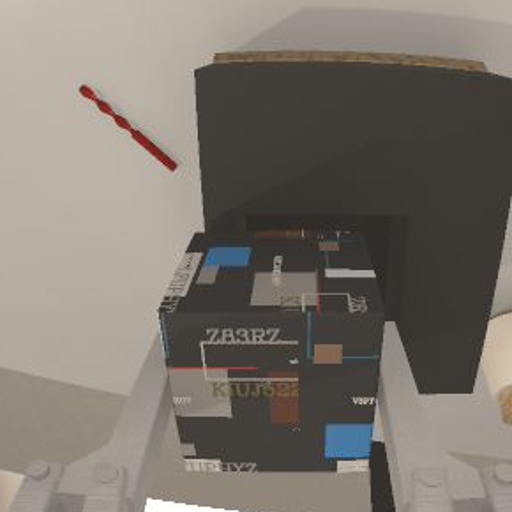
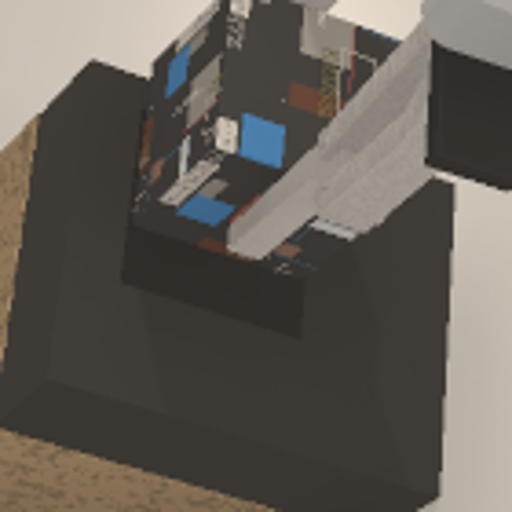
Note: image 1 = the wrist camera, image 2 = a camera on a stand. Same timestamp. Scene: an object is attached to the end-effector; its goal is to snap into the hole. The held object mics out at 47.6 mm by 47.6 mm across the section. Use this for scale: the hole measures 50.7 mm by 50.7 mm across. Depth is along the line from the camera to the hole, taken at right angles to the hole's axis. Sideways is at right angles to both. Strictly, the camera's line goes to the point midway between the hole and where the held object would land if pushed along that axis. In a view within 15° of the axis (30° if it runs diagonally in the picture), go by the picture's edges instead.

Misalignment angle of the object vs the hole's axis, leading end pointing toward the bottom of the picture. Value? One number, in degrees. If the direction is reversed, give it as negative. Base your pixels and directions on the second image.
0

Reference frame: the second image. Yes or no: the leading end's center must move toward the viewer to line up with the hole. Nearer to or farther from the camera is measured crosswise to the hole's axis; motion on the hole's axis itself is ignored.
yes
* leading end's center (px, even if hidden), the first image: (279, 303)
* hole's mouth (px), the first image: (321, 292)
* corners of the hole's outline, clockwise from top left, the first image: (235, 215), (409, 216), (394, 359), (244, 359)
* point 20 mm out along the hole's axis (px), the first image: (324, 325)
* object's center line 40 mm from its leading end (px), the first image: (274, 384)
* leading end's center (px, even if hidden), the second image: (225, 171)
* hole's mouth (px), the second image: (220, 222)
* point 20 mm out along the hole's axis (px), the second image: (256, 191)
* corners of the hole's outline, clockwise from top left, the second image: (141, 108), (315, 166), (300, 339), (120, 282)
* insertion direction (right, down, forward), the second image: [-0.43, 0.45, 0.78]
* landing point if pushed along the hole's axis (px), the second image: (218, 177)
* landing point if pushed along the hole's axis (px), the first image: (280, 297)

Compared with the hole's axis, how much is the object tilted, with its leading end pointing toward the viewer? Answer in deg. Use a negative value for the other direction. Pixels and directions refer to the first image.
0
